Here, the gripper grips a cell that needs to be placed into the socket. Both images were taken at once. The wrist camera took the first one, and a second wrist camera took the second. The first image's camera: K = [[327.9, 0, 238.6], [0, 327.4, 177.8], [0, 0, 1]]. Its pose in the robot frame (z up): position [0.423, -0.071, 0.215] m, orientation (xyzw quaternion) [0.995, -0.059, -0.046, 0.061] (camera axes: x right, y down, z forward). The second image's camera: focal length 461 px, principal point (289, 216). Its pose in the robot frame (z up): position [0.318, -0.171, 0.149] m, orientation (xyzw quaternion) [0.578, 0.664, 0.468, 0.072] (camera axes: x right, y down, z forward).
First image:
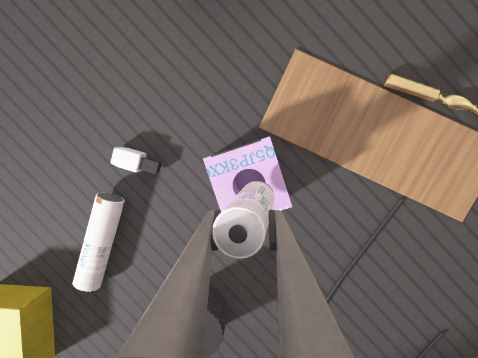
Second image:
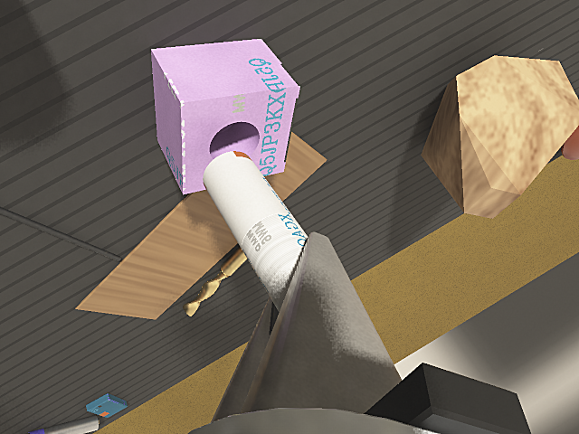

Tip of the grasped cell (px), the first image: (257, 197)
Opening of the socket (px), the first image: (249, 185)
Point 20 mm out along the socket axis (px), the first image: (247, 191)
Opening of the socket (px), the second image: (235, 144)
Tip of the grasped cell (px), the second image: (227, 172)
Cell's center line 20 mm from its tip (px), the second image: (252, 210)
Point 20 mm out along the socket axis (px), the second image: (258, 181)
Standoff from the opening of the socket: 0.0099 m
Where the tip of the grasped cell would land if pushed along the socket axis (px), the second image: (217, 154)
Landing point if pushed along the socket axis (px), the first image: (258, 194)

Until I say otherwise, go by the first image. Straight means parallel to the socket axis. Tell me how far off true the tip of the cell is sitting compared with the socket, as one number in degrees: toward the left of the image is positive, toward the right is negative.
-4°

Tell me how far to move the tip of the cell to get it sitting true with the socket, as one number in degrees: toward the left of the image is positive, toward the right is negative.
4°

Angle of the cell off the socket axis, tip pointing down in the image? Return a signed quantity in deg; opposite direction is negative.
0

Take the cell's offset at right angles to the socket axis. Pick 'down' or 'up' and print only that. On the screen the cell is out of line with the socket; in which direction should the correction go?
up

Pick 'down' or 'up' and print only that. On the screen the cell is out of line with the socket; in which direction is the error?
down

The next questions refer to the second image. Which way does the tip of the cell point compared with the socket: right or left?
Left
